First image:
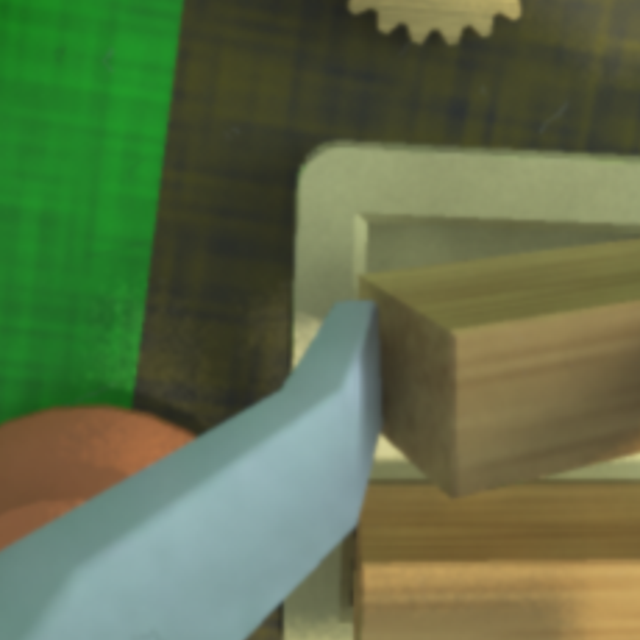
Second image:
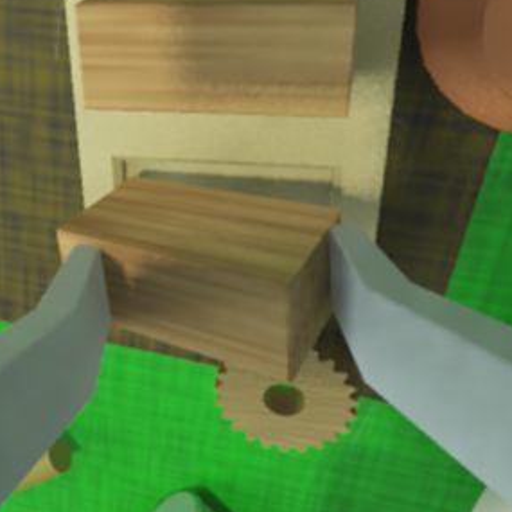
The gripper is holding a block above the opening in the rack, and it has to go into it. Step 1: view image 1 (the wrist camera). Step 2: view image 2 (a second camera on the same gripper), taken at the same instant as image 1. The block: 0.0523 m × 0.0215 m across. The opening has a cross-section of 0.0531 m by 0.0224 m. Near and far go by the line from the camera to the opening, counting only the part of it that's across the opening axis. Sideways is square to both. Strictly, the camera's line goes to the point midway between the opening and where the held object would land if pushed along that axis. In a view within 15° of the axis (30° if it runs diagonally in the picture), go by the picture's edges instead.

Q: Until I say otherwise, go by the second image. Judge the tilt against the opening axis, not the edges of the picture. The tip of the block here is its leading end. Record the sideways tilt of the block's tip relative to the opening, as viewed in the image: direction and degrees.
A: Right, 20°

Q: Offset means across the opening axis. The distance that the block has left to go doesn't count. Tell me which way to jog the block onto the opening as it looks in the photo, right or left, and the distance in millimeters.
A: Left, 3 millimeters

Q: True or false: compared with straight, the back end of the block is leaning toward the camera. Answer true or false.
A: false

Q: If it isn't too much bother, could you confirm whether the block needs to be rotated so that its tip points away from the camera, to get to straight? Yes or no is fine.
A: Yes

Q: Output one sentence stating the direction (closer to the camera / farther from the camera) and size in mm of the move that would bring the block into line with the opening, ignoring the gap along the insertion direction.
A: Move it 1 mm farther from the camera.

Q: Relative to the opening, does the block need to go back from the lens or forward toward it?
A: Back from the lens, 1 mm.

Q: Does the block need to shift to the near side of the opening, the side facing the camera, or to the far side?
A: far

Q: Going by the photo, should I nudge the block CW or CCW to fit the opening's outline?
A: Nudge it 4° CW.
